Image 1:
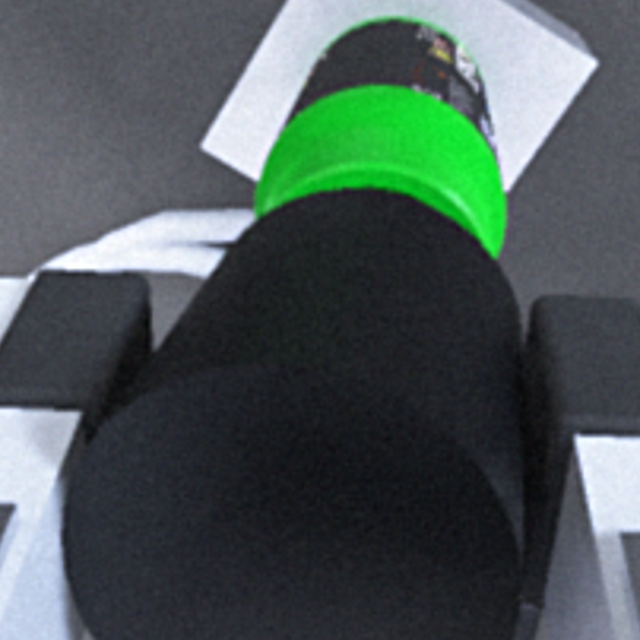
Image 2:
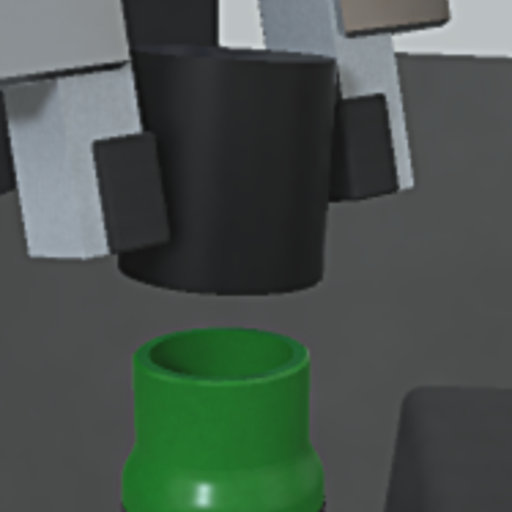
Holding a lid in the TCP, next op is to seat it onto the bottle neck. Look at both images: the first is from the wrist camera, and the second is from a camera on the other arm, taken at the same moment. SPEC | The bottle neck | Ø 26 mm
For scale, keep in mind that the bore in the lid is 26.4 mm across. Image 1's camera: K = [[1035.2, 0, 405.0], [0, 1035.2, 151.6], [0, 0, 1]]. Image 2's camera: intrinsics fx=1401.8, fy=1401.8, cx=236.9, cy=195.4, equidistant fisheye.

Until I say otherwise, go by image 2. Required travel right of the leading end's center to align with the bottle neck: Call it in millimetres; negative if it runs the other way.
0.0
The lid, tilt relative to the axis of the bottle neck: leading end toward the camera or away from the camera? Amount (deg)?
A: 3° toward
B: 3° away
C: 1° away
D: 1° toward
A
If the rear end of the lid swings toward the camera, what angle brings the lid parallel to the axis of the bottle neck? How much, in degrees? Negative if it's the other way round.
3
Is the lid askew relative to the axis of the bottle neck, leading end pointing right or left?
Left
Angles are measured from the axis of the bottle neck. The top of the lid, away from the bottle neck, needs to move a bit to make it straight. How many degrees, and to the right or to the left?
4° to the left
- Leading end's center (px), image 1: (361, 338)
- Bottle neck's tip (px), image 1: (369, 283)
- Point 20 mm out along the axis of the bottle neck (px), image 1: (355, 382)
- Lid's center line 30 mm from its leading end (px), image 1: (291, 557)
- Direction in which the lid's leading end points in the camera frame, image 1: [0.11, -0.30, 0.95]
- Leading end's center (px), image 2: (220, 272)
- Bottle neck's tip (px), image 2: (221, 352)
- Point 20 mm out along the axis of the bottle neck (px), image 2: (219, 219)
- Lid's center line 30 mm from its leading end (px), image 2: (231, 63)
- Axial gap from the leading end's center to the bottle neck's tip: 12.2 mm
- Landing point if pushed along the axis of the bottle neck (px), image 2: (221, 352)
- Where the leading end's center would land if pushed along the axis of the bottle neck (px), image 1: (369, 282)
